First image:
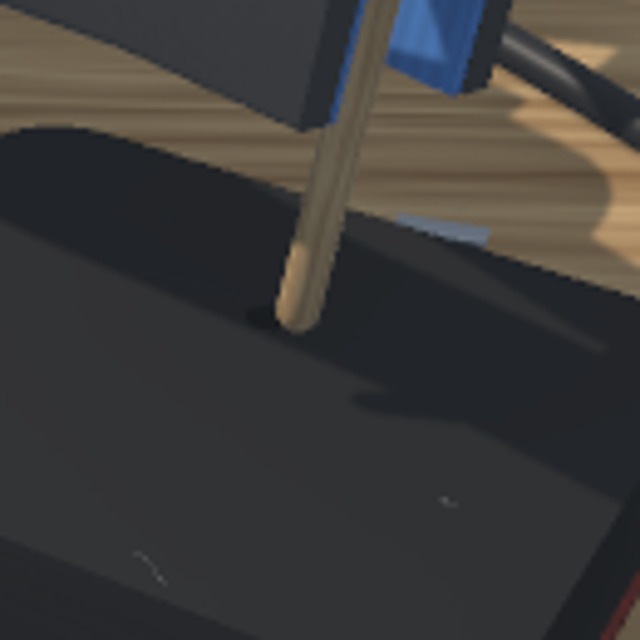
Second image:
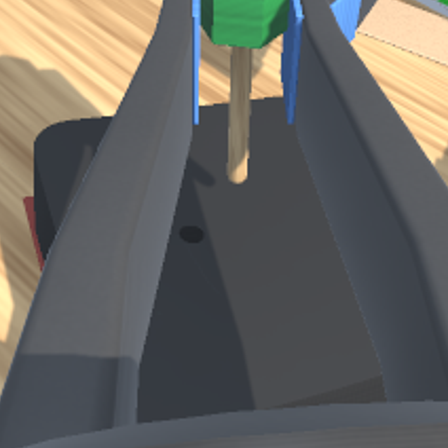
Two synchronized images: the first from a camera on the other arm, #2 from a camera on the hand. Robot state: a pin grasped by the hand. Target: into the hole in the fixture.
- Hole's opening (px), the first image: (270, 317)
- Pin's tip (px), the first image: (293, 329)
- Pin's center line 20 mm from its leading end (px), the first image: (342, 134)
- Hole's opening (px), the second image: (191, 233)
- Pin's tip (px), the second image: (236, 180)
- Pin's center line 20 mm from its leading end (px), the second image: (239, 105)
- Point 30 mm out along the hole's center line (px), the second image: (210, 120)
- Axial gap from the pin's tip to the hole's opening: 6.7 mm
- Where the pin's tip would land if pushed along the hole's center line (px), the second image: (232, 203)
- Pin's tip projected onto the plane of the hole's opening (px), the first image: (283, 388)
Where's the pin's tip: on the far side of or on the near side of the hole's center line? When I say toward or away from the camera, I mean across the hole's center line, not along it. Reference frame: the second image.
Far side
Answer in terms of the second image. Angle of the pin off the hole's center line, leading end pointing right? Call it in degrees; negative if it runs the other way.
6
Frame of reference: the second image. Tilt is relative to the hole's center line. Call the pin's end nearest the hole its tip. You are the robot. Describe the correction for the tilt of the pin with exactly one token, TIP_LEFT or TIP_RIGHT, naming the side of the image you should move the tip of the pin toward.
TIP_LEFT
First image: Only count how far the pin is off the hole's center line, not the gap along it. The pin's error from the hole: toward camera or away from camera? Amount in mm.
Toward camera, 13.0 mm.
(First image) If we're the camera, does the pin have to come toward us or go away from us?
away from us
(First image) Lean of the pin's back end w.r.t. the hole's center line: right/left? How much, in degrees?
Right, 4°
